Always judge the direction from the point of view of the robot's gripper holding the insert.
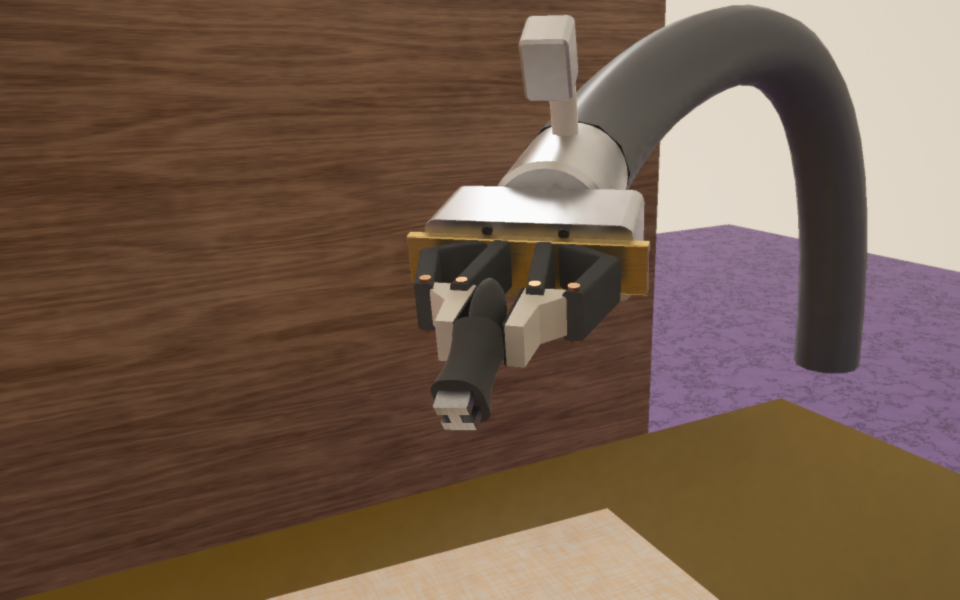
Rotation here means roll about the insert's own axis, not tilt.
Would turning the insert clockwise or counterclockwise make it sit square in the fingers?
counterclockwise

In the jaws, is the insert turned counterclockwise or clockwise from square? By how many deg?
clockwise, 8 deg
